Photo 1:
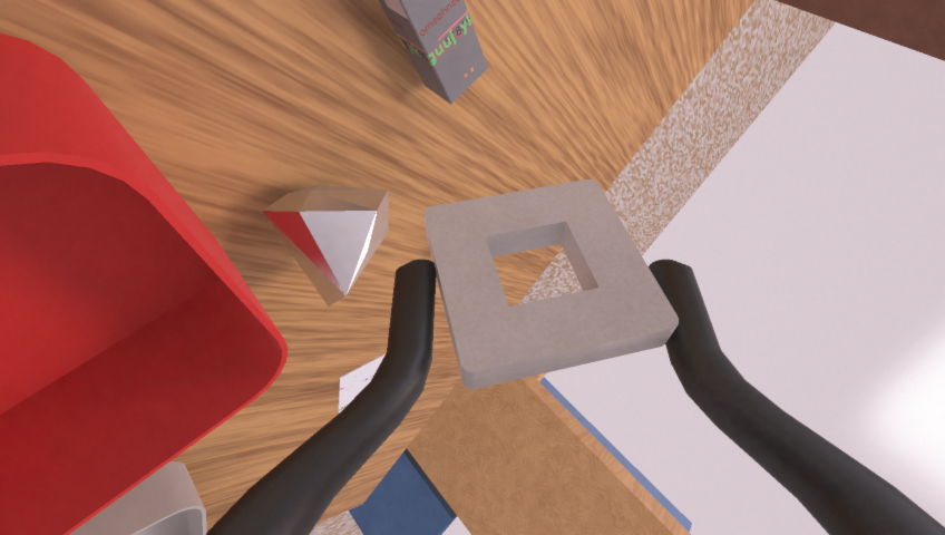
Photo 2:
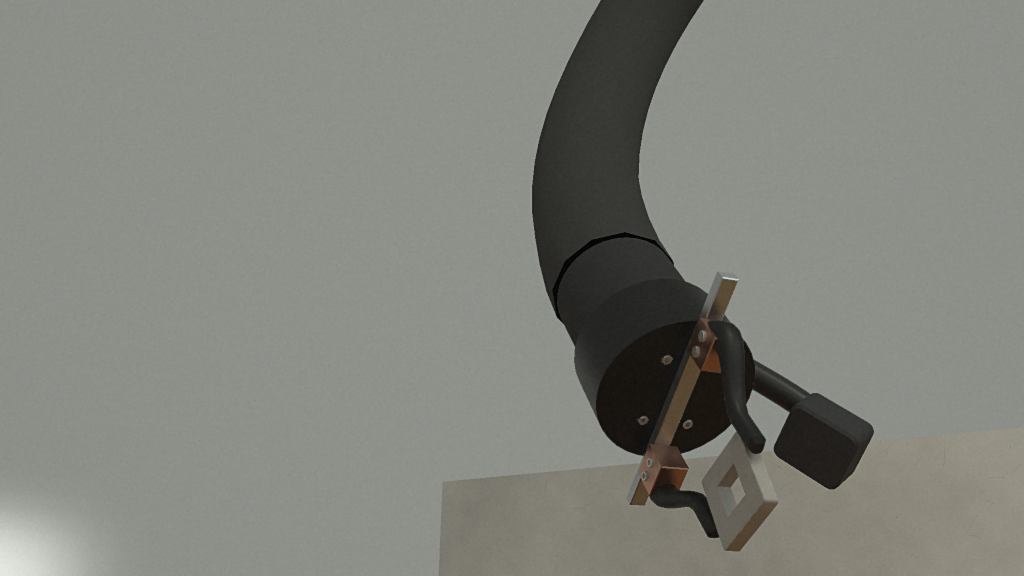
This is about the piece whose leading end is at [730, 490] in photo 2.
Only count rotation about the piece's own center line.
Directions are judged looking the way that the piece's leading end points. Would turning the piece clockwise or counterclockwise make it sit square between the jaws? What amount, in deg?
clockwise, 13 degrees
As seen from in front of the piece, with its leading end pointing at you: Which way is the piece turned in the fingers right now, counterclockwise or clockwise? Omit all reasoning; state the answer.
clockwise
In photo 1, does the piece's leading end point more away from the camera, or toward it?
away
